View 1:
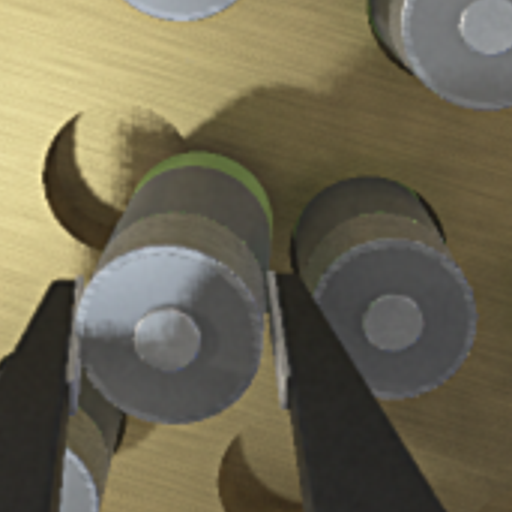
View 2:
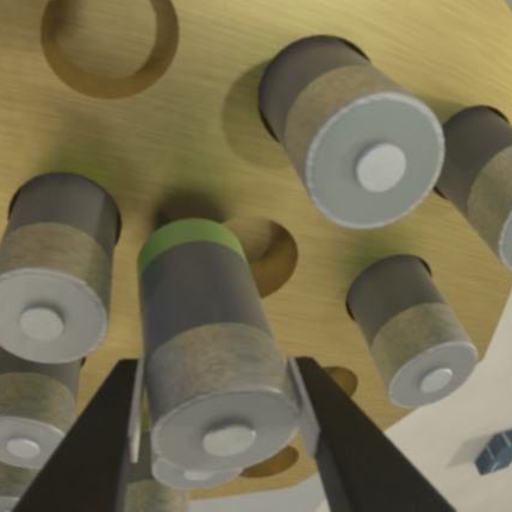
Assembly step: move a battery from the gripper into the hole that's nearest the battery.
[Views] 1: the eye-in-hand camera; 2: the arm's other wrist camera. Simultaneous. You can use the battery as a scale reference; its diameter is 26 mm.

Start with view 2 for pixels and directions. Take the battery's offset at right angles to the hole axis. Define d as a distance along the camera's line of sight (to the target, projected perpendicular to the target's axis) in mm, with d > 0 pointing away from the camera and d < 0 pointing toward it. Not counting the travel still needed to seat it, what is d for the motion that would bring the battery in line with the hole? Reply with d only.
8.9
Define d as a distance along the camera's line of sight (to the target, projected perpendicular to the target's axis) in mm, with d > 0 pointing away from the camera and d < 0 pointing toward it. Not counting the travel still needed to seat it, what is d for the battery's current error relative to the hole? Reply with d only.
-8.9
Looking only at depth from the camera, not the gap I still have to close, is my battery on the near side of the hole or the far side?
It's on the near side.
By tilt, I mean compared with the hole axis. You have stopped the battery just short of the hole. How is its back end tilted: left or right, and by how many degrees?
Right, 3°
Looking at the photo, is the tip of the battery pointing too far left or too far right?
It's pointing too far left.
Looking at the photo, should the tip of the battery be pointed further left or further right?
It should be pointed further right.
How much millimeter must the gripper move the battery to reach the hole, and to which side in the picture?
13.7 mm to the right
